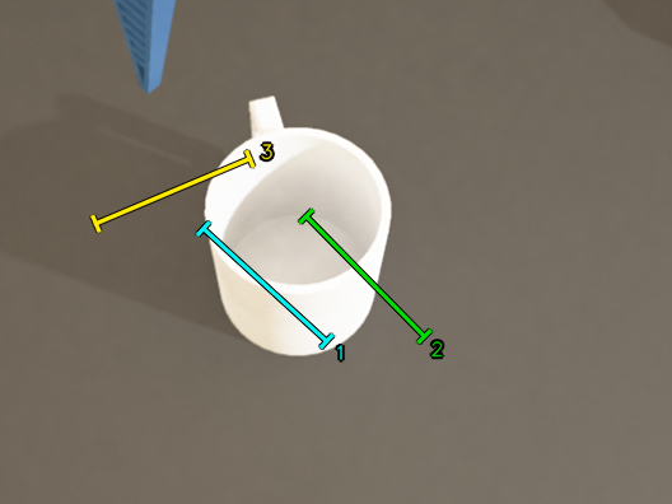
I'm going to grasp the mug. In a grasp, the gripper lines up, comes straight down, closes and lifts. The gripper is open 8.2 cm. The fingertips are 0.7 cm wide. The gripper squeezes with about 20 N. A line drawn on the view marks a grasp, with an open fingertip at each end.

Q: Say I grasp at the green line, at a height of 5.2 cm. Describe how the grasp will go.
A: It's held firmly, and lifts cleanly.
